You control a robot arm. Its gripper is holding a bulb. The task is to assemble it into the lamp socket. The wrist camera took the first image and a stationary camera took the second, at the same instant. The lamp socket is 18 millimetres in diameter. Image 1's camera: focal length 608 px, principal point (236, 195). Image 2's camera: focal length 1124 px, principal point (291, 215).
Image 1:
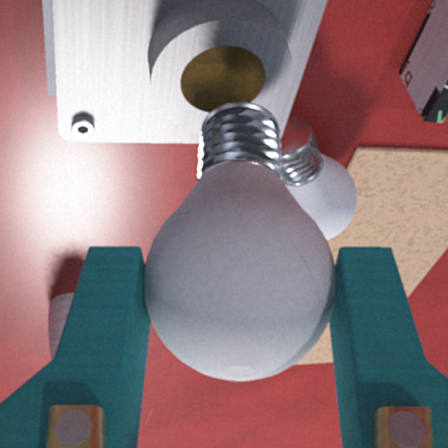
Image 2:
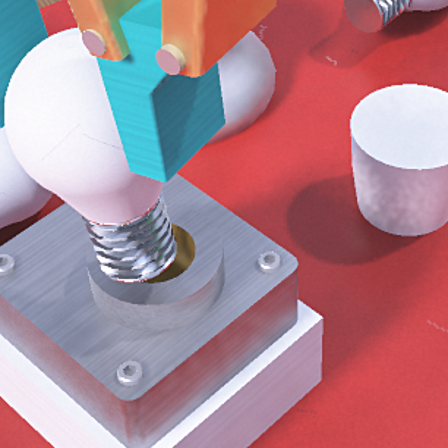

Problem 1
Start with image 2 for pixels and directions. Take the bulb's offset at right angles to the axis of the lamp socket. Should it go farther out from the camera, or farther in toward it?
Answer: Farther out from the camera, 7.1 mm.
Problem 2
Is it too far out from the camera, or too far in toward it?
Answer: Too far in toward the camera, 7.1 mm.
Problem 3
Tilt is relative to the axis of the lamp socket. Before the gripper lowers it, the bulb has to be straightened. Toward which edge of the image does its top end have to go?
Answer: Right
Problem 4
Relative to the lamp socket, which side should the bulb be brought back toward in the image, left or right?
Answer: Right
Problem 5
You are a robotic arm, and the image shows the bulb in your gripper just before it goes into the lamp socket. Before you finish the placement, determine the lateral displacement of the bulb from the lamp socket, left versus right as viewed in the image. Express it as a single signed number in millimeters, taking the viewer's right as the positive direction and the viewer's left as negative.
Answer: -3.4 mm
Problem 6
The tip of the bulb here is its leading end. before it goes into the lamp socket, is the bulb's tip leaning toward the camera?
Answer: yes
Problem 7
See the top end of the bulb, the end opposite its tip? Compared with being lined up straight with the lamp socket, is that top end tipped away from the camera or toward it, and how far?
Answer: Away from the camera, 7 degrees.
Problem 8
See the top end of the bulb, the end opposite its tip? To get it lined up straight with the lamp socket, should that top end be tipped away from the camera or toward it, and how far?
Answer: Toward the camera, 7 degrees.
